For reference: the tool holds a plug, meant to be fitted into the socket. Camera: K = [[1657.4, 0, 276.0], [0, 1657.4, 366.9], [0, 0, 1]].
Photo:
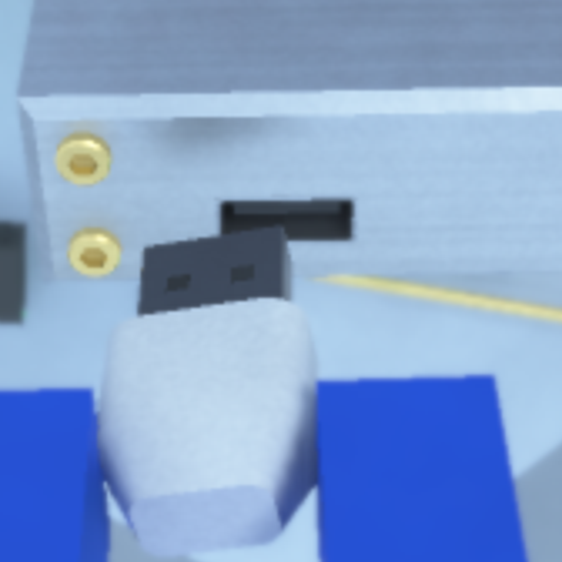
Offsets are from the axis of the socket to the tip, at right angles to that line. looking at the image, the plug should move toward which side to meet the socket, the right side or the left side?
the right side
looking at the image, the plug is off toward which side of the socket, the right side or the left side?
the left side
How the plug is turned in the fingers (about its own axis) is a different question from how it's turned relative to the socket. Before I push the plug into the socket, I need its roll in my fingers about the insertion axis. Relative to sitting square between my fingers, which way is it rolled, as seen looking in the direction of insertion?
Counterclockwise
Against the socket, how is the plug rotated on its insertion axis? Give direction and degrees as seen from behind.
Anticlockwise 10°
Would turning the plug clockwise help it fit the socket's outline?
Yes.
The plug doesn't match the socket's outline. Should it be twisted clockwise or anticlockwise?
clockwise
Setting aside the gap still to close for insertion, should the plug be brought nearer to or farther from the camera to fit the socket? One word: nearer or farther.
farther
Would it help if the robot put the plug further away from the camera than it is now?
Yes
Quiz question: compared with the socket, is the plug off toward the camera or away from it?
Toward it
